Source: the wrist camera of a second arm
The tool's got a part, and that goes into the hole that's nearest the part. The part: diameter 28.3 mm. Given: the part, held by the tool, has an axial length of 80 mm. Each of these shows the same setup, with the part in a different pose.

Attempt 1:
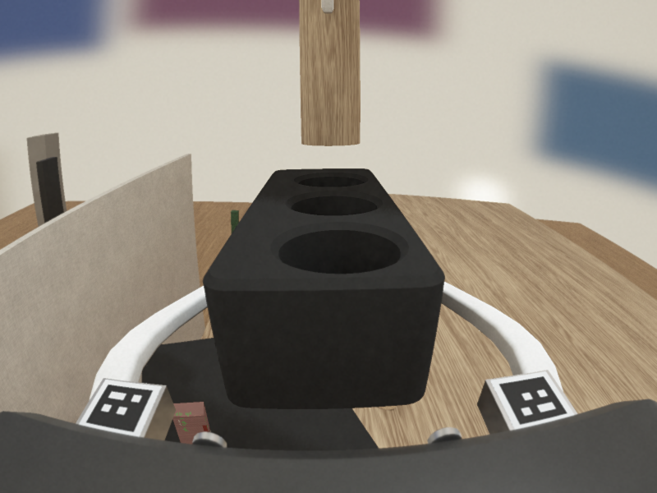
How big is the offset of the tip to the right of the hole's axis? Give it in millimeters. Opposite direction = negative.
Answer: 0.0
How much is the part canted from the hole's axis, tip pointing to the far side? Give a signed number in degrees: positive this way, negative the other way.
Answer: 0
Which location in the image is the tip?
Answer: (330, 142)
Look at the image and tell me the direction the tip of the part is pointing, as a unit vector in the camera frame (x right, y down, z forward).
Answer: [0.01, 0.93, 0.37]

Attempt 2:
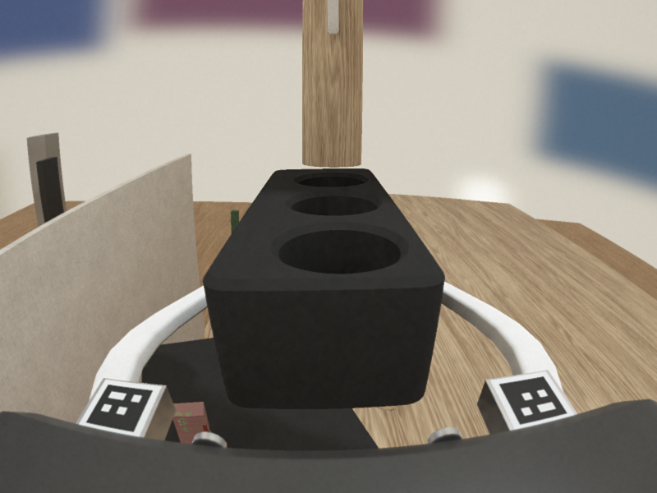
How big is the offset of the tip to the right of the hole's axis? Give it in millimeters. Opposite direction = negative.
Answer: 0.4
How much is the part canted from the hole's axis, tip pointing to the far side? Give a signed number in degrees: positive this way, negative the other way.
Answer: -2
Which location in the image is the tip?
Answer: (331, 163)
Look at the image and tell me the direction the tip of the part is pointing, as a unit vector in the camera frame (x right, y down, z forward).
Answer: [-0.01, 0.94, 0.34]

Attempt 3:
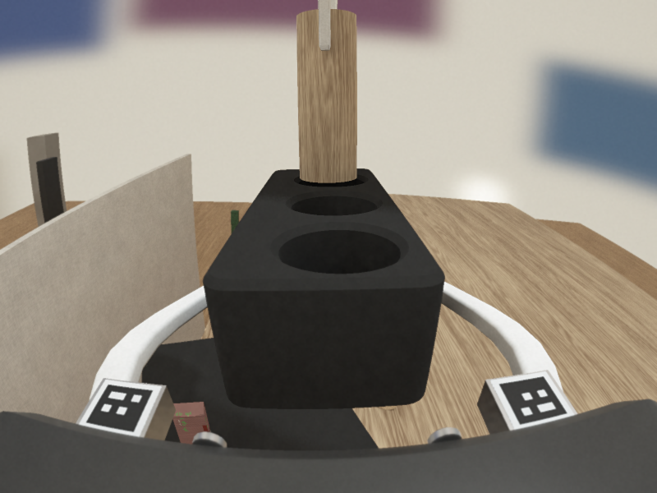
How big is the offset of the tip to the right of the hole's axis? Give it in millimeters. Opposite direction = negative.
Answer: -1.4
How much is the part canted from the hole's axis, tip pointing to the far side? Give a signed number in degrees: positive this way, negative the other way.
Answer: 0
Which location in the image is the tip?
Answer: (328, 176)
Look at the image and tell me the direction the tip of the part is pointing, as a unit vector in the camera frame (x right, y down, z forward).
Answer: [0.01, 0.93, 0.38]

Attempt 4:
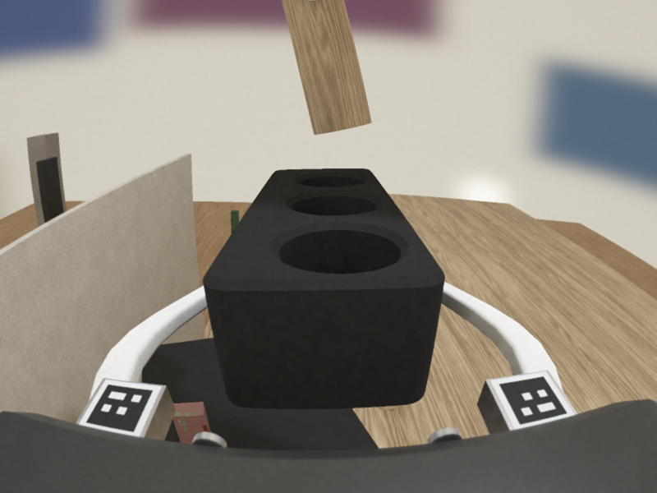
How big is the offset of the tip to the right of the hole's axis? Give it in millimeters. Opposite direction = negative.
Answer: 5.8
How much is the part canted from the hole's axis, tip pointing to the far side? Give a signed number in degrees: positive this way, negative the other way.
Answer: 0
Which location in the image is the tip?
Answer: (342, 128)
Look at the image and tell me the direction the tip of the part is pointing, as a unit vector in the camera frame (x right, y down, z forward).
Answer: [0.22, 0.91, 0.36]

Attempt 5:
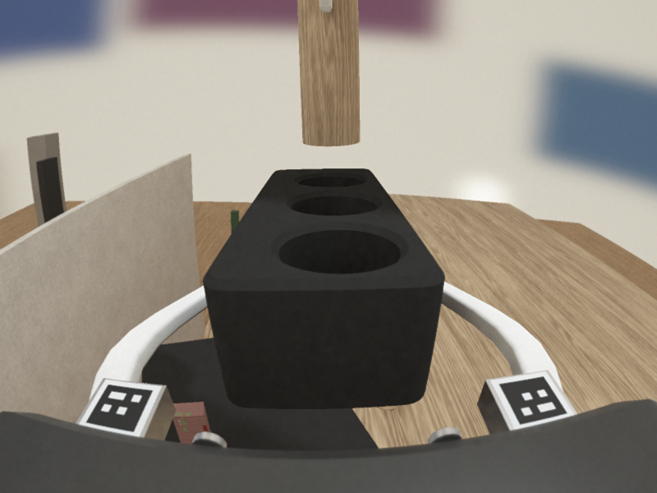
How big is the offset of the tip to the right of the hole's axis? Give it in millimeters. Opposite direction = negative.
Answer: 0.3
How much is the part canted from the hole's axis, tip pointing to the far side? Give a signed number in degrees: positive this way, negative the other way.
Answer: 4
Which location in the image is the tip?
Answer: (331, 141)
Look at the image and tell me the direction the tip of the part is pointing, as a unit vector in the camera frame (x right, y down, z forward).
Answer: [0.02, 0.90, 0.44]

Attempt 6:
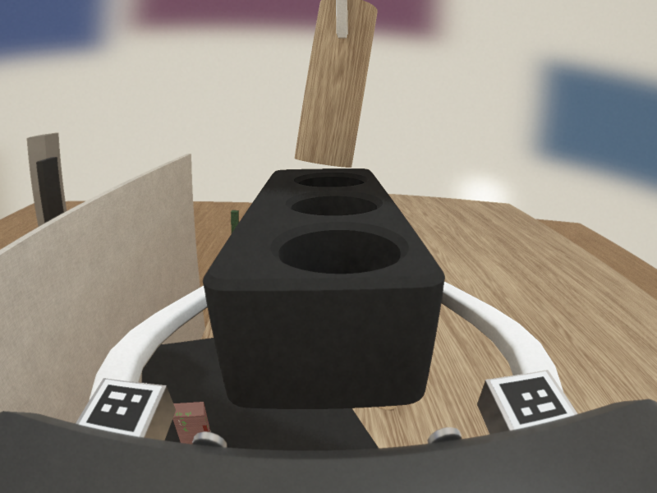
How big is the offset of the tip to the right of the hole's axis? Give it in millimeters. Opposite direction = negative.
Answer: -3.8
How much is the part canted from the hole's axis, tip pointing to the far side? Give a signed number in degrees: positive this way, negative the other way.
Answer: -5
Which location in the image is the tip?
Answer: (323, 162)
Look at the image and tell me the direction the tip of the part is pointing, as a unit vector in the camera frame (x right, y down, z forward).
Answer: [-0.16, 0.94, 0.29]

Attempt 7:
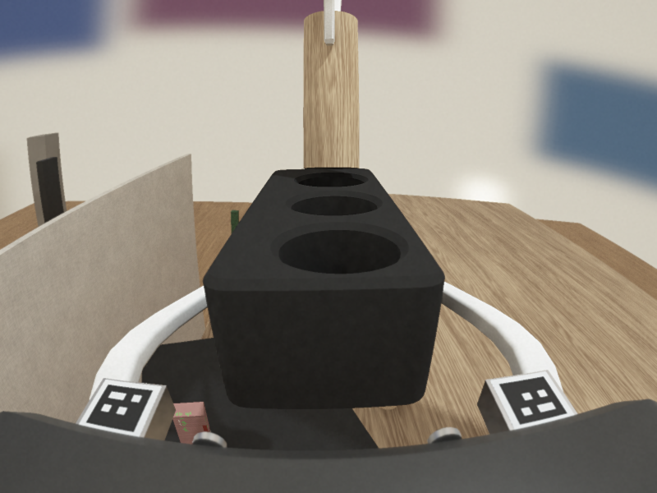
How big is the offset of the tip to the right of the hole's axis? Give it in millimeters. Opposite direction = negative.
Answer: 0.2
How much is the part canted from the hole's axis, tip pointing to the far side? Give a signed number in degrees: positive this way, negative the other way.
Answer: -12
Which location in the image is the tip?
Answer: (331, 168)
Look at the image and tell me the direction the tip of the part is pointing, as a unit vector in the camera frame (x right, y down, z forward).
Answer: [0.00, 0.98, 0.18]

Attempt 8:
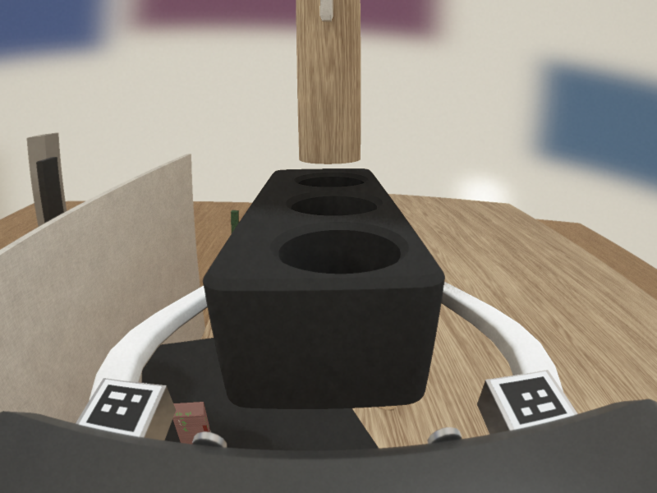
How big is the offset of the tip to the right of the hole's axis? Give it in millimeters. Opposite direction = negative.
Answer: -0.5
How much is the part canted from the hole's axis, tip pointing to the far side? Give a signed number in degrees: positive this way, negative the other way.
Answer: 1
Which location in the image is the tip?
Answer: (329, 158)
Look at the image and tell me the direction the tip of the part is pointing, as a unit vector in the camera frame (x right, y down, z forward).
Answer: [0.01, 0.92, 0.39]
